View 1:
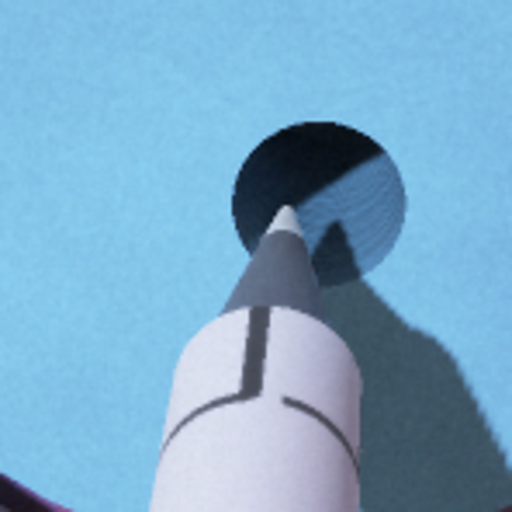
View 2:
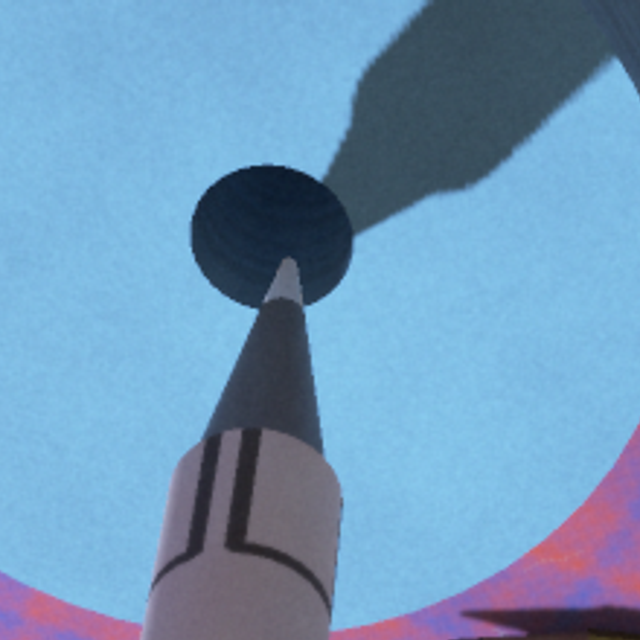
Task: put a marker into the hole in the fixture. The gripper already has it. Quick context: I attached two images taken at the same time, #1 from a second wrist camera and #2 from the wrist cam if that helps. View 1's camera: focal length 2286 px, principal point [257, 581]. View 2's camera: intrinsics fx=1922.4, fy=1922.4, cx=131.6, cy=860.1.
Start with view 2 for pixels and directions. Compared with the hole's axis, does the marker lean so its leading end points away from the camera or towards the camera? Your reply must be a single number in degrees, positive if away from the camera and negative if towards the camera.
+1
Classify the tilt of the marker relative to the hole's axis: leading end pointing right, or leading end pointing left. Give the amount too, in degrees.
3° left
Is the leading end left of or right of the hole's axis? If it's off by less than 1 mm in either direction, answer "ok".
Right
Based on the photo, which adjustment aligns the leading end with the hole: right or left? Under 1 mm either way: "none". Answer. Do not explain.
Left
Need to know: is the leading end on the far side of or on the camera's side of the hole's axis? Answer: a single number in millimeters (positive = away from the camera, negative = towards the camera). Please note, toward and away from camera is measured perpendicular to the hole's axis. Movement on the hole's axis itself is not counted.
+2
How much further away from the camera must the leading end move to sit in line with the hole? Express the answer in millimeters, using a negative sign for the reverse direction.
-2
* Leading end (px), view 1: [286, 213]
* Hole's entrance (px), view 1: [318, 205]
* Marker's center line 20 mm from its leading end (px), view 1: [275, 315]
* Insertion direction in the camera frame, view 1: [0.03, -0.49, 0.87]
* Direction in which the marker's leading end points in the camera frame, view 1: [0.05, -0.53, 0.84]
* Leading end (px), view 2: [289, 264]
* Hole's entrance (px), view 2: [271, 240]
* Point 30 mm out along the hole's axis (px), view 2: [219, 449]
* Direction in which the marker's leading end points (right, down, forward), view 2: [0.13, -0.77, 0.63]
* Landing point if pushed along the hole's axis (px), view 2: [289, 263]
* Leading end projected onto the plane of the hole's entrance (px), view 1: [286, 212]
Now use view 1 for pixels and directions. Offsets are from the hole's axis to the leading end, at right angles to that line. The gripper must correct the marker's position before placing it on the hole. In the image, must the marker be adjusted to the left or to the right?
To the right
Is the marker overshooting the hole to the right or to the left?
left
